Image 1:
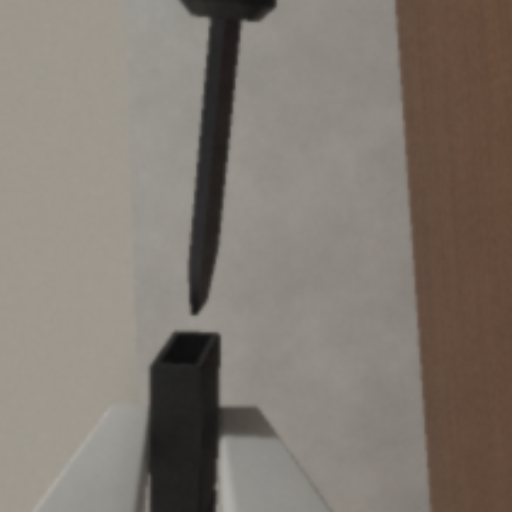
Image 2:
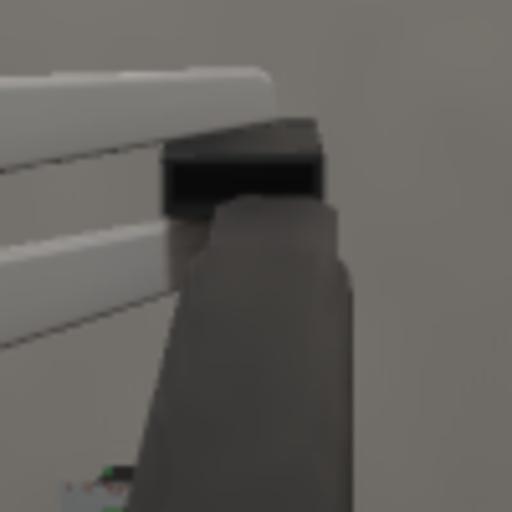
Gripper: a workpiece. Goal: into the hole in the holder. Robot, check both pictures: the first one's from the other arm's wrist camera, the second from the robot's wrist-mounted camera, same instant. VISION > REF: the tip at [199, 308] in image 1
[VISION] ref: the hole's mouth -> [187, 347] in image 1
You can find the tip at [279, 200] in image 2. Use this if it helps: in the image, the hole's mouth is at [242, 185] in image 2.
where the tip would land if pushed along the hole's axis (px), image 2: [278, 193]
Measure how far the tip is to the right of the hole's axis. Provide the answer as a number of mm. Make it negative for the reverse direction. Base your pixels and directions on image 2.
5
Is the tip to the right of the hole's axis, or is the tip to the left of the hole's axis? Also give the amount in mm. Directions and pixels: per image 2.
right, 5 mm
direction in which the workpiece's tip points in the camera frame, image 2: [0.05, -0.41, 0.91]
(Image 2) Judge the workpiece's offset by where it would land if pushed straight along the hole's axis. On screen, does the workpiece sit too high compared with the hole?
No
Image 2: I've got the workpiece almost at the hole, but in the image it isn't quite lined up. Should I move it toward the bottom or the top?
top
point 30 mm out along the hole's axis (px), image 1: [190, 145]
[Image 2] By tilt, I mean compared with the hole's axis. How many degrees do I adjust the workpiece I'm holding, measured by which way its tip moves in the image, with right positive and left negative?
-3°
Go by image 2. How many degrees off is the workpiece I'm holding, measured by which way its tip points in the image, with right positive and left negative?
3°
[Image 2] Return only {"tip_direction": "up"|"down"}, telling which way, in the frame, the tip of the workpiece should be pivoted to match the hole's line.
{"tip_direction": "down"}
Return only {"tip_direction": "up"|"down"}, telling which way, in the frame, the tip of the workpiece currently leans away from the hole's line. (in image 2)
{"tip_direction": "up"}
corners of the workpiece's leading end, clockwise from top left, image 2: [244, 195], [314, 197], [313, 205], [243, 203]
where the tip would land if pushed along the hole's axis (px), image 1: [198, 340]
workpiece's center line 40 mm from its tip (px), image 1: [225, 33]
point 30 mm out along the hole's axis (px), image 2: [242, 227]
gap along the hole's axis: 5 mm
